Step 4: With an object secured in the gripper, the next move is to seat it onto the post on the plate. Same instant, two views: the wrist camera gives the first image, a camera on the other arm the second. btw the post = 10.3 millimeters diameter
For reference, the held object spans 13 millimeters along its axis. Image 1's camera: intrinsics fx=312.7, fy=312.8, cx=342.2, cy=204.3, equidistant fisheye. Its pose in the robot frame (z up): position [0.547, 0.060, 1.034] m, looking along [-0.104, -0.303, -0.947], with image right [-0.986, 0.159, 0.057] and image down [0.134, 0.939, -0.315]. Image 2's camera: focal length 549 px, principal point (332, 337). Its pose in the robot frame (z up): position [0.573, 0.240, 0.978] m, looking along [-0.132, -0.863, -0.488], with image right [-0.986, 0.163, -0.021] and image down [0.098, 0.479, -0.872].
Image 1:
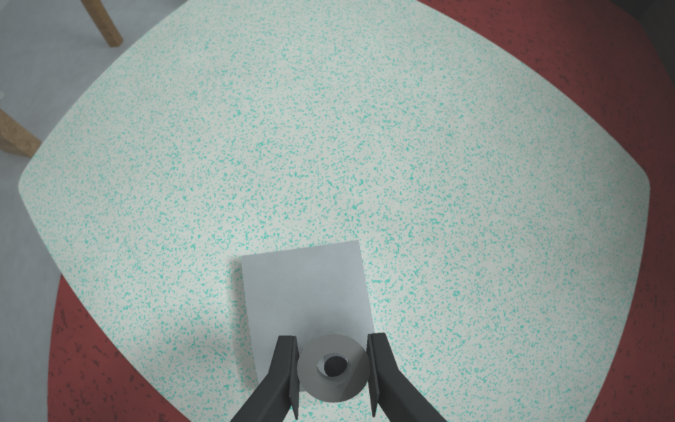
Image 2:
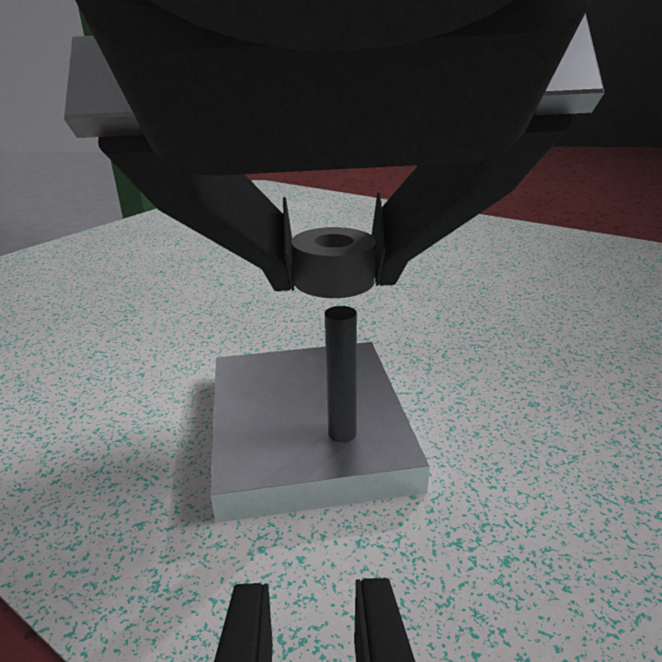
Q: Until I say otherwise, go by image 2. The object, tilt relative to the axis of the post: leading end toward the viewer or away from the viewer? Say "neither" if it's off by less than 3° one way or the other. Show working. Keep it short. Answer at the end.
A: If it were straight, the object would be seen about 67° from end-on
It's seen about 66° from end-on
Its back end leans 67 - 66 = 1° toward the viewer, so its leading end points away from the viewer
=> neither
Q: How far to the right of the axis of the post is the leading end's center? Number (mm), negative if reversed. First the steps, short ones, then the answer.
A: Leading end at (333, 281), post at (340, 312)
Gap along the axis ≈ 9.1 mm
Pushed straight on, it lands at (334, 307)
Its miss has a component of 6.1 px to the left
Scale that way ≈ 3.13 px/mm
Offset = 6.1 / 3.13 = 1.9 mm
=> -1.9
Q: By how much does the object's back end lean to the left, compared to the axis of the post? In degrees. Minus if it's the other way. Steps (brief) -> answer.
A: Leading end at (333, 281)
10 mm back along its center line: (333, 251)
If it were straight, that would be at (333, 251)
The difference has a component of 0.7 px to the right
At about 3.28 px/mm, that's 0.7 / 3.28 = 0.2 mm
Its back end leans asin(0.2 / 10) = 1° that way, so its leading end points to the left
=> -1
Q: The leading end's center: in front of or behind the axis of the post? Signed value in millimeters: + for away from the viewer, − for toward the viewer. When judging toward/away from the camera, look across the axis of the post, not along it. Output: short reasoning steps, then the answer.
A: Leading end at (333, 281), post at (340, 312)
Gap along the axis ≈ 9.1 mm
Pushed straight on, it lands at (334, 307)
Its miss has a component of 5.6 px away from the viewer
Scale that way ≈ 1.39 px/mm
Offset = 5.6 / 1.39 = 4.0 mm
=> 4.0
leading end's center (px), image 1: (332, 362)
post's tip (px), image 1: (336, 367)
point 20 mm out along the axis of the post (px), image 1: (338, 378)
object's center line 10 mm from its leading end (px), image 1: (333, 367)
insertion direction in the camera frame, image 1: [-0.06, 0.32, 0.95]
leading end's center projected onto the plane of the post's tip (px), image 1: (331, 358)
